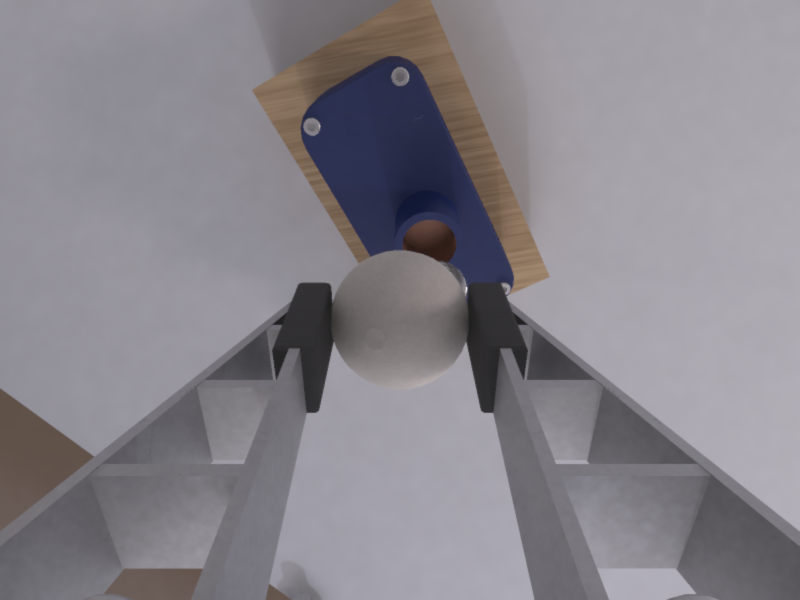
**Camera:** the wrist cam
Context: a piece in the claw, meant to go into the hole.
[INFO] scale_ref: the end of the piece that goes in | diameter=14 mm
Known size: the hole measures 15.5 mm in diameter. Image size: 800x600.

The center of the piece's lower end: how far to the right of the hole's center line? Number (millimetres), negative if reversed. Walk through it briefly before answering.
Leading end at [439, 288], hole at [429, 245]
Gap along the axis ≈ 26.7 mm
Pushed straight in, it lands at [434, 245]
Its miss has a component of 4.7 px right
Scale that way ≈ 3.49 px/mm
Offset = 4.7 / 3.49 = 1.3 mm
Answer: 1.3

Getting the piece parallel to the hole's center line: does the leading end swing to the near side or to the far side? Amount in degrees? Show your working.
Leading end at [439, 288]
30 mm back along its center line: [400, 319]
If it were straight, that would be at [449, 360]
The difference has a component of 38.8 px to the near side
At about 4.39 px/mm, that's 38.8 / 4.39 = 8.8 mm
Its rear end leans asin(8.8 / 30) = 17° that way, so its leading end points to the far side
Answer: 17 degrees to the near side

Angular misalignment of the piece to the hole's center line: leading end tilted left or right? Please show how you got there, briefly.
Leading end at [439, 288]
30 mm back along its center line: [400, 319]
If it were straight, that would be at [449, 360]
The difference has a component of 43.6 px left
At about 5.22 px/mm, that's 43.6 / 5.22 = 8.4 mm
Its rear end leans asin(8.4 / 30) = 16° that way, so its leading end points right
Answer: Right

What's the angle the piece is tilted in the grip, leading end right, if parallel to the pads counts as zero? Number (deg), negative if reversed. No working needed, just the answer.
19

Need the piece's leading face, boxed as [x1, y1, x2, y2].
[413, 260, 467, 315]

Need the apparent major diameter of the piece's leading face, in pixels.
55

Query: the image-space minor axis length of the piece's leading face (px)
52

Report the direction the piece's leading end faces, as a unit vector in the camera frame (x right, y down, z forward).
[0.32, -0.22, 0.92]

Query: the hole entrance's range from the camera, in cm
15.2 cm

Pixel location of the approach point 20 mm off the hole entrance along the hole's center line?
[432, 276]
